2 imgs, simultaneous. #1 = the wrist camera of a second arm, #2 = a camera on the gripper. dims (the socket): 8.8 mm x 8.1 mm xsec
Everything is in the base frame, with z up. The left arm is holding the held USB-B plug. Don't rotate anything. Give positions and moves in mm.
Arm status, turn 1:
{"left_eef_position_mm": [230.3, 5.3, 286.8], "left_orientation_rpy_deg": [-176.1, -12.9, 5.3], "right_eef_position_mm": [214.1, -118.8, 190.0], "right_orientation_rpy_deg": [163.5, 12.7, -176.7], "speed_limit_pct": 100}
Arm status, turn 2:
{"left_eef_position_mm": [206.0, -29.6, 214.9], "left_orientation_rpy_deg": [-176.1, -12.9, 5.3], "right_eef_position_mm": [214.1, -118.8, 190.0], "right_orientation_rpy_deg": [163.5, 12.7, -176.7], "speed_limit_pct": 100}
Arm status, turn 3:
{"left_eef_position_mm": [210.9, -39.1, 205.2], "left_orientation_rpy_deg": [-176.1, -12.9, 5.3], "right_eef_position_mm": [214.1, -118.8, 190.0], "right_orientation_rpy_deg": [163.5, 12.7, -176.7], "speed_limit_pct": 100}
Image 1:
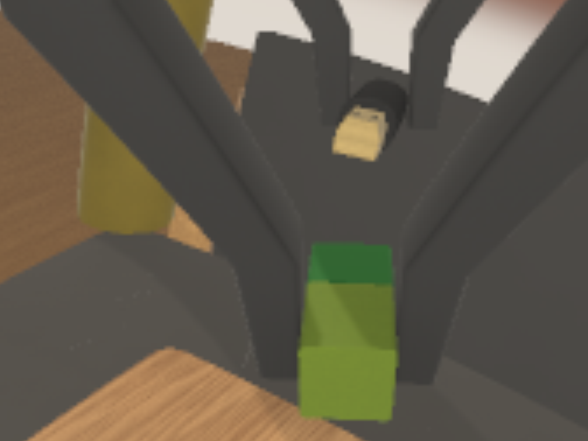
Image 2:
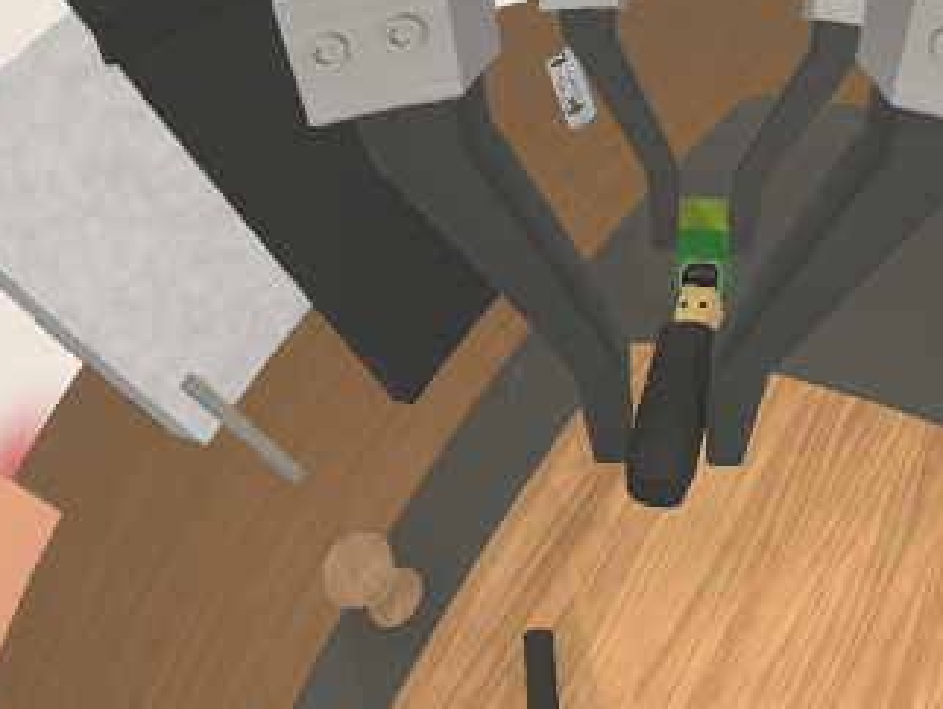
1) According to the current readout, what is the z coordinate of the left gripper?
205.2 mm
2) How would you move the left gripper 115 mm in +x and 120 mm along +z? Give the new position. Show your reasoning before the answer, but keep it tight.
Now at [210.9, -39.1, 205.2]
Move by [115.0, 0.0, 120.0]
x: 210.9 + 115.0 = 325.9
y: -39.1 + 0.0 = -39.1
z: 205.2 + 120.0 = 325.2
Answer: [325.9, -39.1, 325.2]
